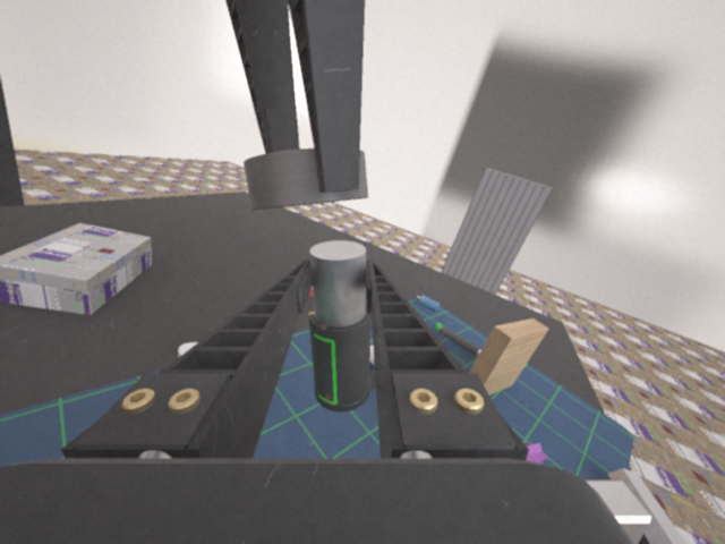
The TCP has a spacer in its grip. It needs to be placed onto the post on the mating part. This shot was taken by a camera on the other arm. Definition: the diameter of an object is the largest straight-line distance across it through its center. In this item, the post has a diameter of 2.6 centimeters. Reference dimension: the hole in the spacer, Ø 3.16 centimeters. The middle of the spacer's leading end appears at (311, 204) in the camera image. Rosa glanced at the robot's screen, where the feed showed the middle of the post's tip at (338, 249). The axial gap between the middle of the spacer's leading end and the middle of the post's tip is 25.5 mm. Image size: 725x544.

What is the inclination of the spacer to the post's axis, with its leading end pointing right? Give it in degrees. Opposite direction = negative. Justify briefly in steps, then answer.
Leading end at (311, 204)
10 mm back along its center line: (307, 175)
If it were straight, that would be at (309, 175)
The difference has a component of 2.2 px left
At about 2.85 px/mm, that's 2.2 / 2.85 = 0.8 mm
Its back end leans asin(0.8 / 10) = 5° that way, so its leading end points right
=> 5

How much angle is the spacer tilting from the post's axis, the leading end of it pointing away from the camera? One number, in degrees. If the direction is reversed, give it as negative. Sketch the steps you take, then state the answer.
If it were straight, the spacer would be seen about 78° from end-on
It's seen about 90° from end-on
Its back end leans 90 - 78 = 12° away from the camera, so its leading end points towards the camera
=> -12

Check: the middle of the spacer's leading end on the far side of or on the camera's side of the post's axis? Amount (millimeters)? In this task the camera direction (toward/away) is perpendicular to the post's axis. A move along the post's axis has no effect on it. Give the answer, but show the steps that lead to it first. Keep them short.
Leading end at (311, 204), post at (338, 249)
Gap along the axis ≈ 25.5 mm
Pushed straight on, it lands at (315, 268)
Its miss has a component of 17.4 px towards the camera
Scale that way ≈ 0.85 px/mm
Offset = 17.4 / 0.85 = 20.5 mm
=> Camera's side, 20.5 mm

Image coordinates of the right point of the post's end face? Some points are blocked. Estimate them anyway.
(365, 248)

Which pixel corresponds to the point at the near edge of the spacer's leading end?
(307, 204)

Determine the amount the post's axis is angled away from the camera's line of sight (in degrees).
70°

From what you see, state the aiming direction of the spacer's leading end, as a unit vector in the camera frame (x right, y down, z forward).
[0.10, 0.97, 0.23]

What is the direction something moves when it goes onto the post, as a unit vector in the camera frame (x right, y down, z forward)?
[0.00, 0.91, 0.42]

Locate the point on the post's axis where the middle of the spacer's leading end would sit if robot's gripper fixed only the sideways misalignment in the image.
(336, 193)
